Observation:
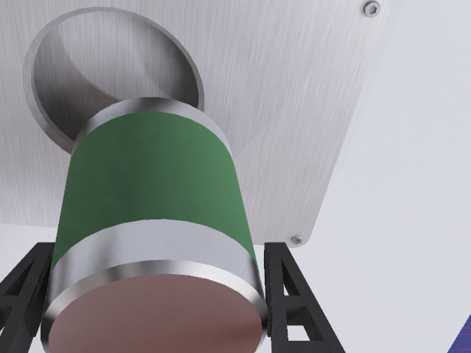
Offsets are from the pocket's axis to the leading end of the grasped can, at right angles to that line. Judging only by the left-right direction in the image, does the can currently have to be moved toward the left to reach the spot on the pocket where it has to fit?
Yes
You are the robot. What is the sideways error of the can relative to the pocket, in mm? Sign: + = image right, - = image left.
+16 mm
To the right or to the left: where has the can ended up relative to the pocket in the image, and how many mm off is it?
To the right, 16 mm
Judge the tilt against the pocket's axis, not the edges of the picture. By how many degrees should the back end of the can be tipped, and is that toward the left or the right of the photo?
6.0°, toward the left.
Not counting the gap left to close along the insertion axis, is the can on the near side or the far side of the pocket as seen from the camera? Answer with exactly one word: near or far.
far
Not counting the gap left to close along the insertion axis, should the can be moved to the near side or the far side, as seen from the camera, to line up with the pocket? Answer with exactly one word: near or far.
near
